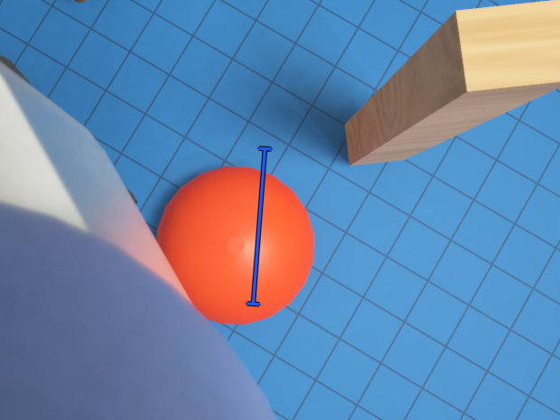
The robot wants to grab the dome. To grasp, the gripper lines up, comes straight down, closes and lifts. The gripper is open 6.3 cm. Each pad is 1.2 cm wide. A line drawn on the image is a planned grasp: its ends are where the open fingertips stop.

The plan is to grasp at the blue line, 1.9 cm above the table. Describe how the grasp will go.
A finger hits the dome on the way in.
